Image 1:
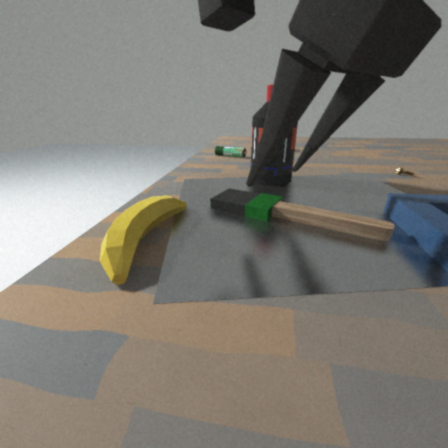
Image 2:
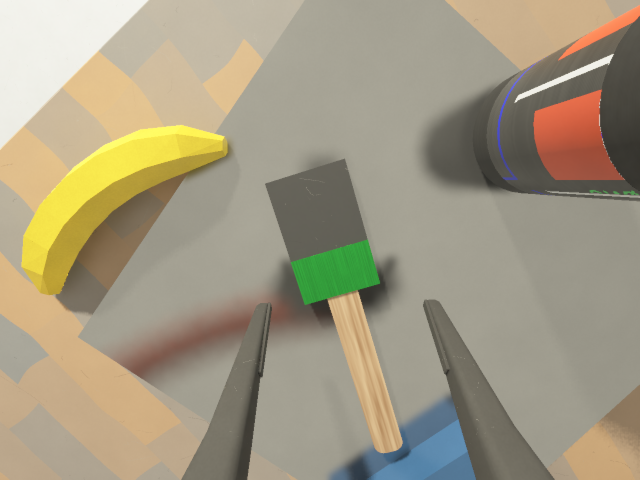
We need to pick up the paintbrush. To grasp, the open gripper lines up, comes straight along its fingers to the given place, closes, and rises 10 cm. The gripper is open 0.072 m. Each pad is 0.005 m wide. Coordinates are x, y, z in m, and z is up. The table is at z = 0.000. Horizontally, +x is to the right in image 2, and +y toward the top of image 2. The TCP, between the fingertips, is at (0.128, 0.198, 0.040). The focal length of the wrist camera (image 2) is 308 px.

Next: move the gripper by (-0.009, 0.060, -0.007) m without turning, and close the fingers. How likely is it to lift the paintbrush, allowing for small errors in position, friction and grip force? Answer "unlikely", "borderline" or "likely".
unlikely

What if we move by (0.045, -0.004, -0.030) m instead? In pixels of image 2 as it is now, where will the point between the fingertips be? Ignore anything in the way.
(421, 289)

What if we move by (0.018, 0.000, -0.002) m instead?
(383, 302)

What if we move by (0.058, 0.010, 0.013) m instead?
(486, 295)

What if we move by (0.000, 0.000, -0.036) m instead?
(342, 279)
